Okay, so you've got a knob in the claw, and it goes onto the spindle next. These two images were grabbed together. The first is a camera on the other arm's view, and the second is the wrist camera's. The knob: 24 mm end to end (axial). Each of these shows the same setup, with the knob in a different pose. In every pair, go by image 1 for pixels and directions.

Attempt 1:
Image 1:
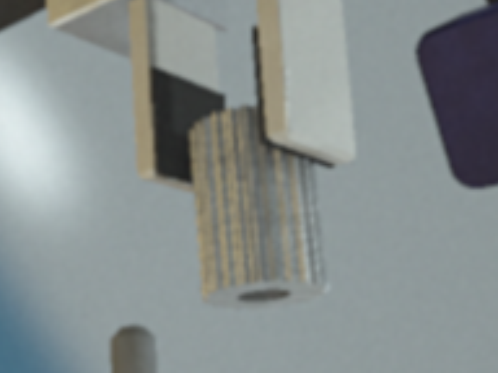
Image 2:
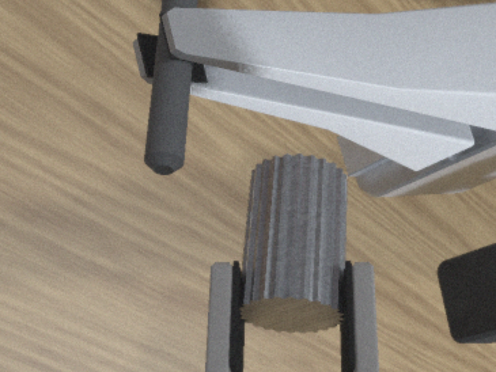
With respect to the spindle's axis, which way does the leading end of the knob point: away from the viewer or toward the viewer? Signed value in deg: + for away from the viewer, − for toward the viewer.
-3

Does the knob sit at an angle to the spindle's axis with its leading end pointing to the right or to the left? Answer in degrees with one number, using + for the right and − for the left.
2

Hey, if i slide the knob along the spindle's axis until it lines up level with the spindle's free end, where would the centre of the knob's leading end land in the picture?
[264, 308]

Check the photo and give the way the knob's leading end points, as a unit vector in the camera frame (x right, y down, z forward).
[0.02, 0.97, -0.25]

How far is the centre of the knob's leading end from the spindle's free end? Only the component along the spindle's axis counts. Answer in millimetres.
1.6 mm

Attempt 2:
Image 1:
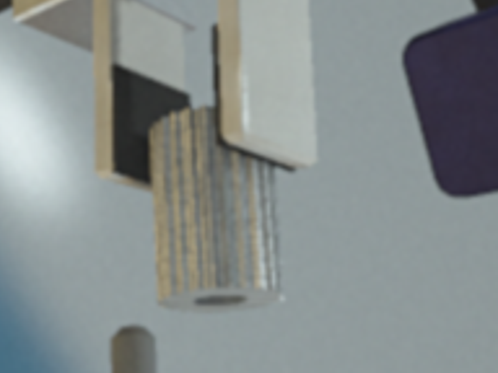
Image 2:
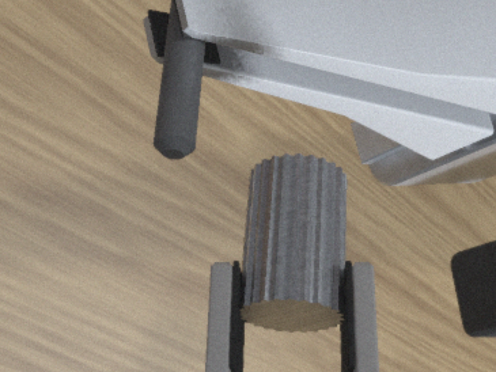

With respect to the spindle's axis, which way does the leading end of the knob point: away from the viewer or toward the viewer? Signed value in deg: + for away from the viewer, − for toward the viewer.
-2

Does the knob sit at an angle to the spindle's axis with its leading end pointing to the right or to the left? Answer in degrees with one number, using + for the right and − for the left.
1

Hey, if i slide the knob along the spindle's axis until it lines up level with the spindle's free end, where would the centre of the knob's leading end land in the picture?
[220, 305]

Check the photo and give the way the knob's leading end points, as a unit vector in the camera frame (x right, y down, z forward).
[0.01, 0.97, -0.23]

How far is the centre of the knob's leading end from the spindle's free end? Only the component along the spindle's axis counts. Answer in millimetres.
0.6 mm

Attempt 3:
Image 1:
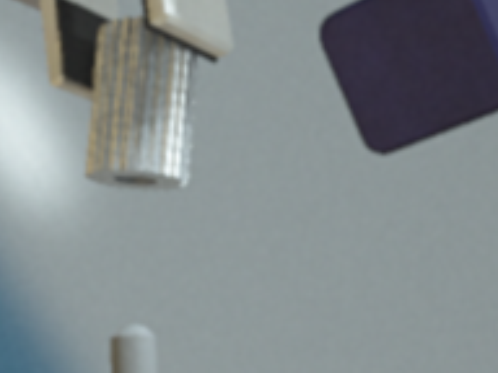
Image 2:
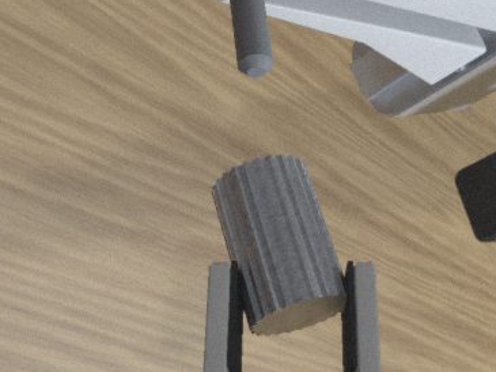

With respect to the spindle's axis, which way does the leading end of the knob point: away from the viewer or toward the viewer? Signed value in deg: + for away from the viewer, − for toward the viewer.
6

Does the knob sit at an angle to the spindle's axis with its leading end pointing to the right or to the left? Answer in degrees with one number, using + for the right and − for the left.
-7

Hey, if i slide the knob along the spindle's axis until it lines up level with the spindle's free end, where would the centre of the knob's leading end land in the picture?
[139, 331]

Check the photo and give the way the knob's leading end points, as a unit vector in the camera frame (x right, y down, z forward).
[-0.10, 0.99, -0.08]

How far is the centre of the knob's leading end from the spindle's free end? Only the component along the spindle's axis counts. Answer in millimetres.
24.3 mm
